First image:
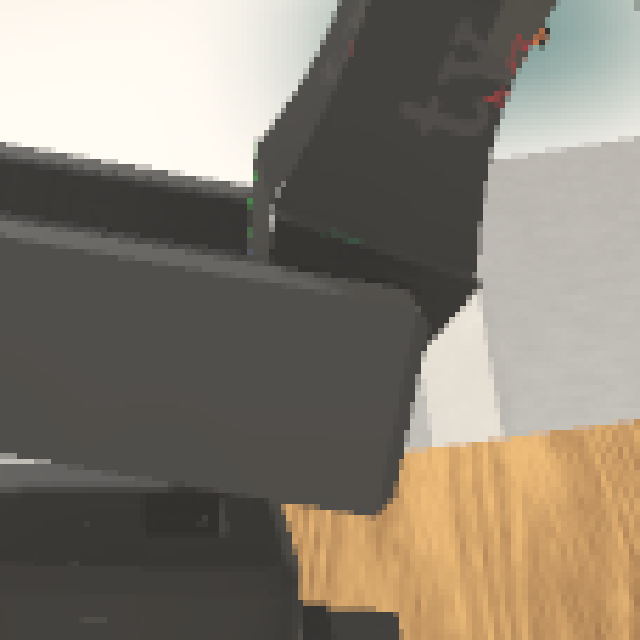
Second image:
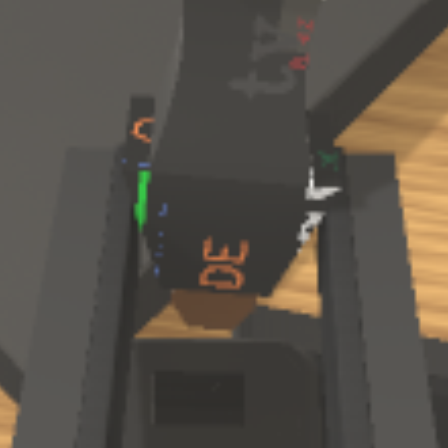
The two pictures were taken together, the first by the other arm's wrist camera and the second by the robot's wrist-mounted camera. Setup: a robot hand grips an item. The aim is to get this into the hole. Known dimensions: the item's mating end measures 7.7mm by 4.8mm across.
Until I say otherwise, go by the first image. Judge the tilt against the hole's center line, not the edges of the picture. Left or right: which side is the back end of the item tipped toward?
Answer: Right
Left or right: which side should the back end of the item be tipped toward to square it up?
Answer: Left
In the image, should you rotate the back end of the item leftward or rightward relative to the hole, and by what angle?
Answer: Leftward, 17°
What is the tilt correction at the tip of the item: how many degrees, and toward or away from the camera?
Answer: 4° toward the camera
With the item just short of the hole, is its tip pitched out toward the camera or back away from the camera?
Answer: Back away from the camera
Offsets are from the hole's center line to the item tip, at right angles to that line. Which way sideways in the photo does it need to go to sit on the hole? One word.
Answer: left
